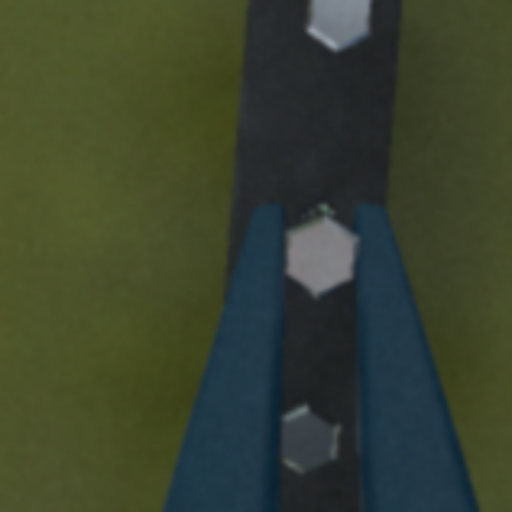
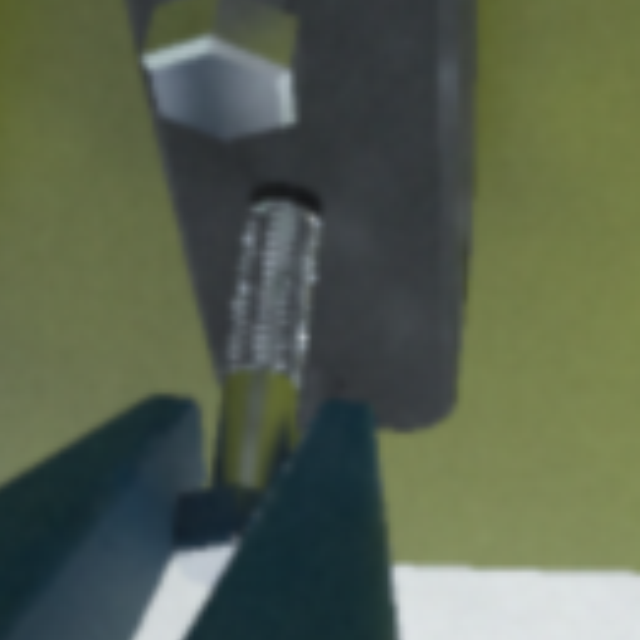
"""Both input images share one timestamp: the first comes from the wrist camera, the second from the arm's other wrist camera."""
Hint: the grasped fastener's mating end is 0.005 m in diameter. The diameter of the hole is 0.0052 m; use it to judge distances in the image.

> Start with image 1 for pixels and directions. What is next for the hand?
Tilt the grasped fastener's tail end 2.2 degrees right and 2.2 degrees up in the image, pivoting on its tip. Then guide it straight in.
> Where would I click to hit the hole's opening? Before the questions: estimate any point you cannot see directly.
[319, 222]
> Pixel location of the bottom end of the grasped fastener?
[319, 222]
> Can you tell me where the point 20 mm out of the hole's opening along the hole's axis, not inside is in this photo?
[326, 241]
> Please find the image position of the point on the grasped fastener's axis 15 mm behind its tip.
[320, 241]
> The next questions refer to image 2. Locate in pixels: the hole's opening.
[285, 203]
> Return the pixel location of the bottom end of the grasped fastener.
[283, 221]
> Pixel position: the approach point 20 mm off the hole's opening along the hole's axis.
[241, 471]
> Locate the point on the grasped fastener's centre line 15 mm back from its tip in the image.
[257, 416]
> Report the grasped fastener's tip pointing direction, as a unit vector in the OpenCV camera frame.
[0.00, -0.76, 0.65]
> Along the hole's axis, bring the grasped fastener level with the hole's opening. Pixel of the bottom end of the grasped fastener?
[286, 204]
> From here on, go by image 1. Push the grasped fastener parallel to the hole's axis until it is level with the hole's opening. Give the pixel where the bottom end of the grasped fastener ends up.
[319, 221]
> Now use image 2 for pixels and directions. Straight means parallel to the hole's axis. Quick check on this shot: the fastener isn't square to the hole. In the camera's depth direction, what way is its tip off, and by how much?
Away from the camera, 2.7°
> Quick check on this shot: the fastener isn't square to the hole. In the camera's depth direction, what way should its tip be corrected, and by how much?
Toward the camera, 2.7°
